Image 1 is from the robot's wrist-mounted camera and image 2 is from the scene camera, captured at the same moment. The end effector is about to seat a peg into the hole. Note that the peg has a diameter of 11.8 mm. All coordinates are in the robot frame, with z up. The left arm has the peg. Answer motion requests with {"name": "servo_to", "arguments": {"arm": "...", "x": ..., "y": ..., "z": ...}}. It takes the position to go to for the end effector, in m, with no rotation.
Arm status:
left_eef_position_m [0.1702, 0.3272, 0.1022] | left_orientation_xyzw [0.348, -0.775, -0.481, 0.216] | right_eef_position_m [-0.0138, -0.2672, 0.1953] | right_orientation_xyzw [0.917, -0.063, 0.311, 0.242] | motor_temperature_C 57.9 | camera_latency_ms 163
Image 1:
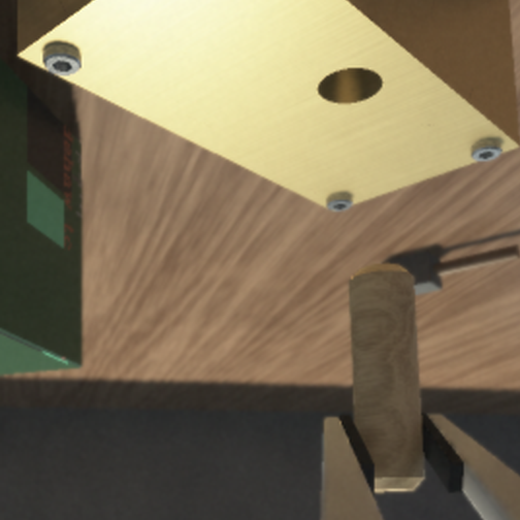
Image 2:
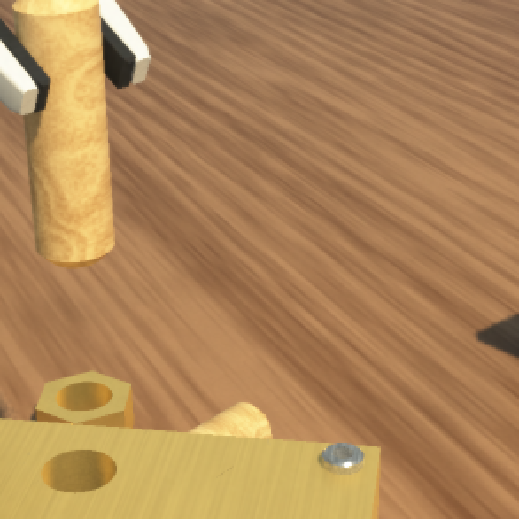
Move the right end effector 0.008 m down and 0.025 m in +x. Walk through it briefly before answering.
Now at [-0.0138, -0.2672, 0.1953]
Move by [0.0250, 0.0000, -0.0080]
x: -0.0138 + 0.0250 = 0.0112
y: -0.2672 + 0.0000 = -0.2672
z: 0.1953 - 0.0080 = 0.1873
So: {"name": "servo_to", "arguments": {"arm": "right", "x": 0.0112, "y": -0.2672, "z": 0.1873}}

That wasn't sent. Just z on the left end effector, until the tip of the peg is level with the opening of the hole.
{"name": "servo_to", "arguments": {"arm": "left", "x": 0.1702, "y": 0.3272, "z": 0.0657}}
